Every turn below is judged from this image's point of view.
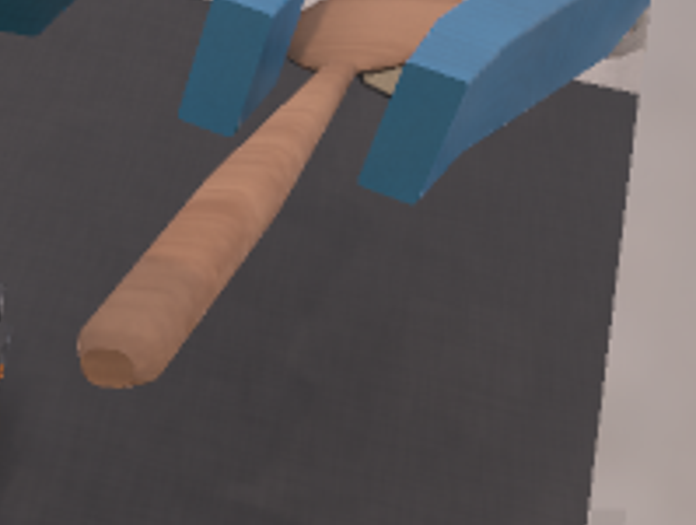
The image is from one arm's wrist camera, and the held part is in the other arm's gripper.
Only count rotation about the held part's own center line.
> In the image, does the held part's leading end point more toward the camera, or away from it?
toward

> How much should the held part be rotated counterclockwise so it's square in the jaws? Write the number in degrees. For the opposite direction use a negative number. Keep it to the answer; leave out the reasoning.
-18
